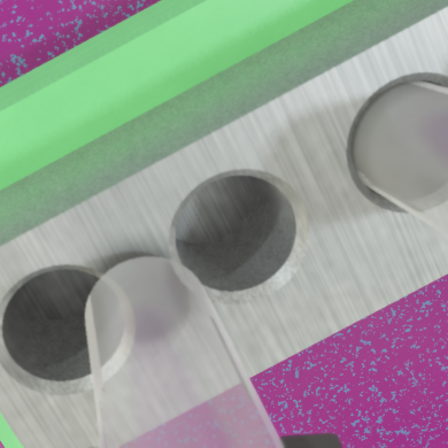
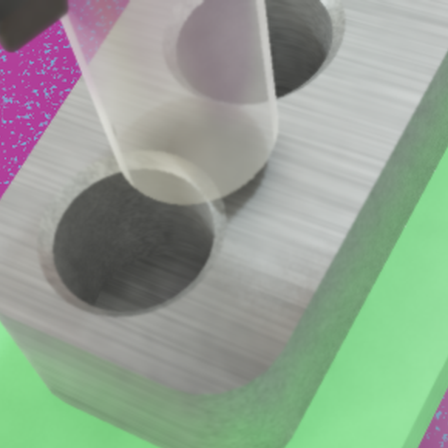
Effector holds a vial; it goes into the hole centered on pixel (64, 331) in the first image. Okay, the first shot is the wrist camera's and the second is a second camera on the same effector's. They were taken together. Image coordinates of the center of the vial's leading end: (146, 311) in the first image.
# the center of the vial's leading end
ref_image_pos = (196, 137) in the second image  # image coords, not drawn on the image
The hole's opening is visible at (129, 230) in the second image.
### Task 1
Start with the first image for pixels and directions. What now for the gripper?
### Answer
Tilt the vial's rear end 2 degrees right, pivoting on its tip. Shift the vial 17.6 mm left and 1.3 mm away from the camera. Then guide it straight in.
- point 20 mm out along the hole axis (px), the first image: (72, 391)
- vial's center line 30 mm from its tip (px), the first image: (175, 408)
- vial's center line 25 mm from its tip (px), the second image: (164, 13)
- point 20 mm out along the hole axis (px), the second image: (99, 147)
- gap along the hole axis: 3.2 mm
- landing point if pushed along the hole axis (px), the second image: (199, 150)
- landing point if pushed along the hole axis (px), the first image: (143, 304)

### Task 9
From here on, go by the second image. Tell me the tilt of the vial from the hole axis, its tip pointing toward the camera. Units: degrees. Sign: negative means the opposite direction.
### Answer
-1
